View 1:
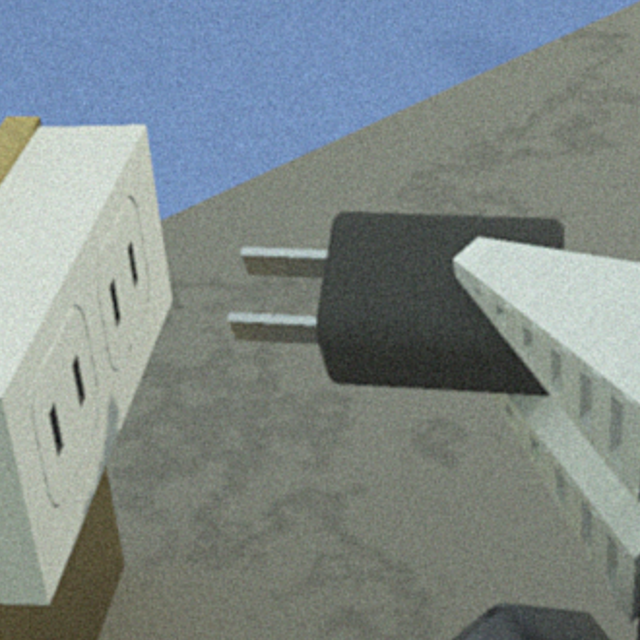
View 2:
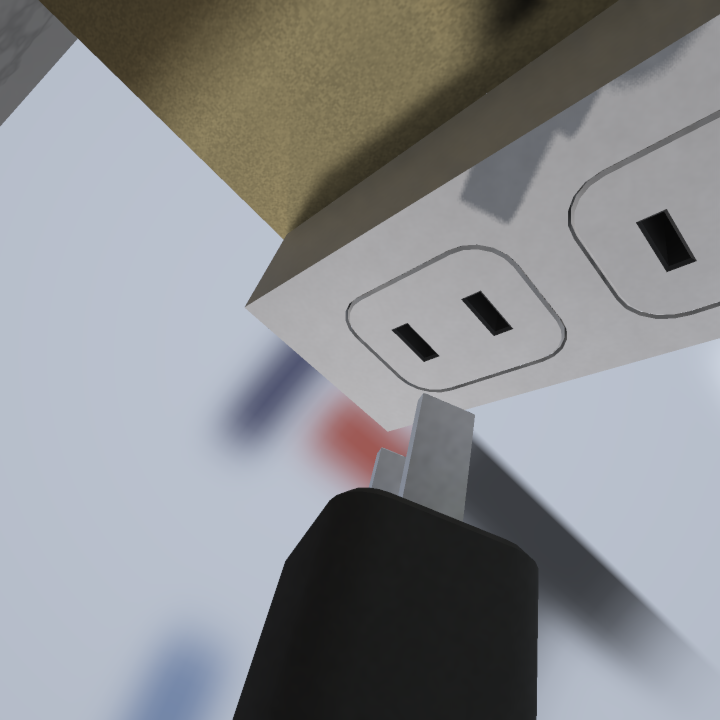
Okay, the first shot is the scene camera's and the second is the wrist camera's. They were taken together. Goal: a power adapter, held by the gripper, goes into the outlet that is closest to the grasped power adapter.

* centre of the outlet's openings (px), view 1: [124, 283]
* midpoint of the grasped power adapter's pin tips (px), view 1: [237, 293]
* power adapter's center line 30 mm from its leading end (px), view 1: [417, 301]
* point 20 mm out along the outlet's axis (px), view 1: [241, 282]
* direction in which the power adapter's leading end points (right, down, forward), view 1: [-0.98, -0.05, 0.21]
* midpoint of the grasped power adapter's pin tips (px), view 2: [423, 432]
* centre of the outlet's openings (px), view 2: [449, 329]
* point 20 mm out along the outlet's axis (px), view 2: [422, 445]
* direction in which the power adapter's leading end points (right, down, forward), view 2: [0.23, -0.70, 0.67]
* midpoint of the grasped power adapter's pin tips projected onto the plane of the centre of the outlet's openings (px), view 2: [449, 320]
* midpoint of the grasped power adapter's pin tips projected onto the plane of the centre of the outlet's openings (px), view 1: [124, 293]
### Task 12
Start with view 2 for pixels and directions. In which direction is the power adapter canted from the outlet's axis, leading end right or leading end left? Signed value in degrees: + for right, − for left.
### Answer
-2
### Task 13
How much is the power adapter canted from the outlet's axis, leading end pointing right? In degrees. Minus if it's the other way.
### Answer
-2
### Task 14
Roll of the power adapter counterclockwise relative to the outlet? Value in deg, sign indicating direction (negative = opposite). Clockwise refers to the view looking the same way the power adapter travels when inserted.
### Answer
28
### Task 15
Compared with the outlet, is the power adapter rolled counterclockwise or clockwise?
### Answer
counterclockwise
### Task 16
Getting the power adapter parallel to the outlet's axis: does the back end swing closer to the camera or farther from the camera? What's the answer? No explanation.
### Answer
farther
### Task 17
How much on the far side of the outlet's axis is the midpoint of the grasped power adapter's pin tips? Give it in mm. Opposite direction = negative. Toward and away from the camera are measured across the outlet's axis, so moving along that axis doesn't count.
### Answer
-1.7
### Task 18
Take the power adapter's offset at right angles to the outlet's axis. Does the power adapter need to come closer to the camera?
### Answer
No.
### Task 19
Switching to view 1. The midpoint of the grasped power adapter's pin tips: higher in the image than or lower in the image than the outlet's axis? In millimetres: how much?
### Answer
lower, 1.7 mm
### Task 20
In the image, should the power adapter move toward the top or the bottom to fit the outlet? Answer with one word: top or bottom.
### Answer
top
